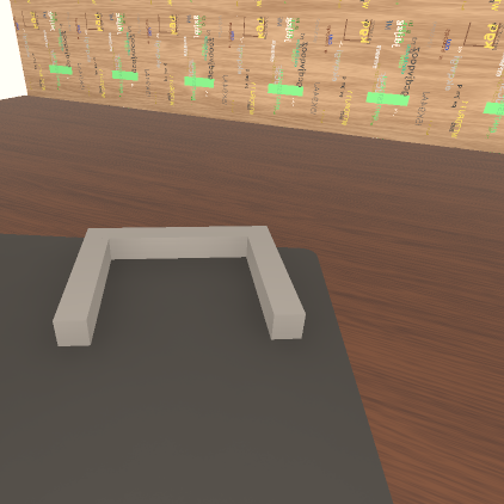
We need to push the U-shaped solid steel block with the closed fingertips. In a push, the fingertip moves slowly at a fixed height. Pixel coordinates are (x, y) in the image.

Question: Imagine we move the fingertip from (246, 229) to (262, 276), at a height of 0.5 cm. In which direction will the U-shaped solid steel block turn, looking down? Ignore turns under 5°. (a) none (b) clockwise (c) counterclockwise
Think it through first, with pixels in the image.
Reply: In the image, it goes mostly down.
The center of mass is at (179, 264).
The push's line passes right of the center of mass.
Pushing down, right of the center of mass, turns it clockwise.
Answer: b
